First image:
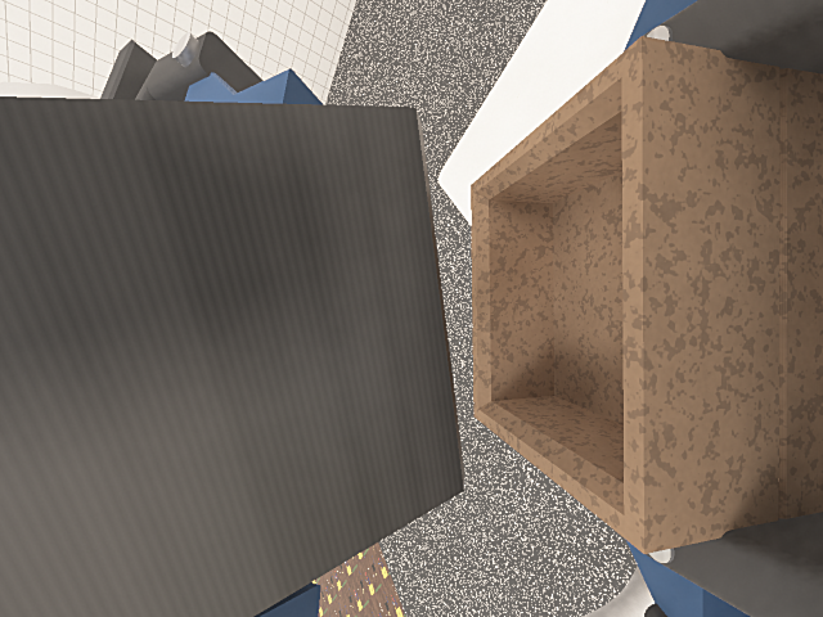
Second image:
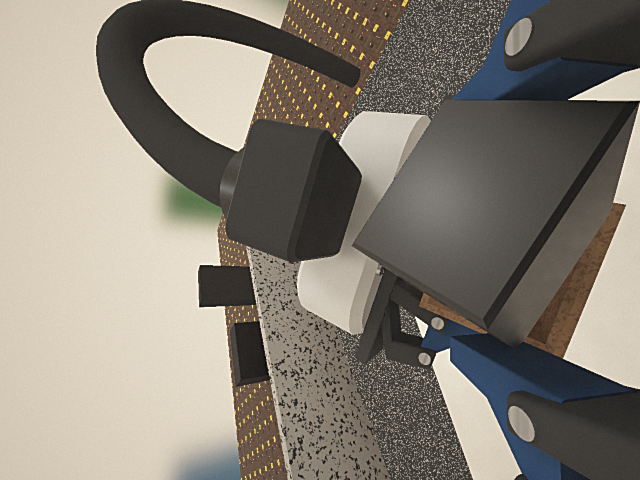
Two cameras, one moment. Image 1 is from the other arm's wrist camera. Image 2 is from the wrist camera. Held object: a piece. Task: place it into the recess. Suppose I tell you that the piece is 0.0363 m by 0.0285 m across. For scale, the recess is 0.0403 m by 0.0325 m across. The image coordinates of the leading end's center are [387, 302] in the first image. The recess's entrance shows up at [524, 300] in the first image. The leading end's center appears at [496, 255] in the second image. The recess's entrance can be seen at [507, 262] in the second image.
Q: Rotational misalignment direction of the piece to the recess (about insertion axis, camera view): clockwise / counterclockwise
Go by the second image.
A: clockwise

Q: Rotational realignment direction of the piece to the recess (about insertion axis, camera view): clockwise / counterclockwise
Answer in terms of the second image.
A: counterclockwise
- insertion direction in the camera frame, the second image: [0.53, 0.10, 0.85]
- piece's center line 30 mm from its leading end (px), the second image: [467, 202]
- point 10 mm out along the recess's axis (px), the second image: [509, 262]
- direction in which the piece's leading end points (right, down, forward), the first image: [0.86, -0.24, 0.44]
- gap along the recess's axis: 21.9 mm

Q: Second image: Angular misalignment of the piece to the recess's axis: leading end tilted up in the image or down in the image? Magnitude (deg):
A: down, 17°

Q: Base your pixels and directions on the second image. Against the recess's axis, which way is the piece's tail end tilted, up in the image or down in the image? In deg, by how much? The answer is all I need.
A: up, 17°
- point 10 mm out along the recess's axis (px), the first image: [463, 301]

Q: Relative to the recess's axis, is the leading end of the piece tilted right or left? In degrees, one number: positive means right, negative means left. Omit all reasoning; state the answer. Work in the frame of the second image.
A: 9

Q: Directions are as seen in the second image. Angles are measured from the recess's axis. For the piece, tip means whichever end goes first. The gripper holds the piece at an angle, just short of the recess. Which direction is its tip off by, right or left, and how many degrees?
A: Right, 9 degrees

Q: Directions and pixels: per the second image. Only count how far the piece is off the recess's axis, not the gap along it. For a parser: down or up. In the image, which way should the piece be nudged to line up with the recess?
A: down

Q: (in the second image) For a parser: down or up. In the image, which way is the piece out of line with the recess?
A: up
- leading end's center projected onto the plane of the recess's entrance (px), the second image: [494, 259]
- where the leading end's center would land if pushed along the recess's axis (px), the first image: [539, 300]
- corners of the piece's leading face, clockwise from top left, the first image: [331, 180], [421, 124], [464, 473], [370, 388]

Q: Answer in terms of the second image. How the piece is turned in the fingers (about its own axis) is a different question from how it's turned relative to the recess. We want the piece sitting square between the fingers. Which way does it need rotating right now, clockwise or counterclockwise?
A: It needs rotating counterclockwise, by 25°.

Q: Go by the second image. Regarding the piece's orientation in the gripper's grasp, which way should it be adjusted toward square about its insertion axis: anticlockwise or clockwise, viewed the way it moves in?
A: Anticlockwise
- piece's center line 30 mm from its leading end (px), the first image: [87, 380]
